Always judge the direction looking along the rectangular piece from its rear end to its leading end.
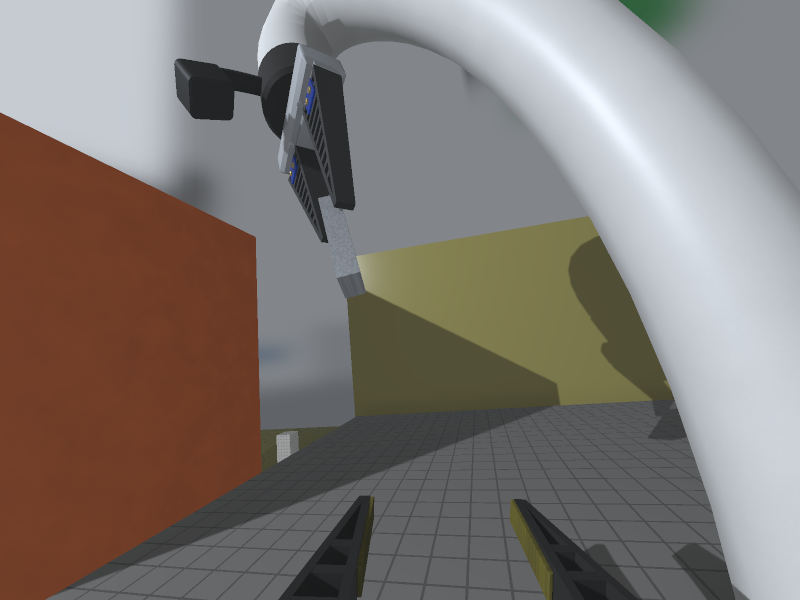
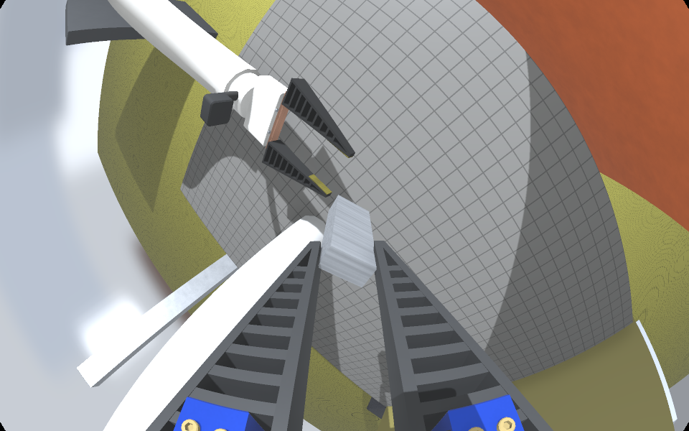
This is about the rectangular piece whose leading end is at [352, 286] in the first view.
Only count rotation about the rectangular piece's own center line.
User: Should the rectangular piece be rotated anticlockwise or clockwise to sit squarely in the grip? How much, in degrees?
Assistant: 30 deg anticlockwise
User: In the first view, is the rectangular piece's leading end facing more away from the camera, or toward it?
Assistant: Toward
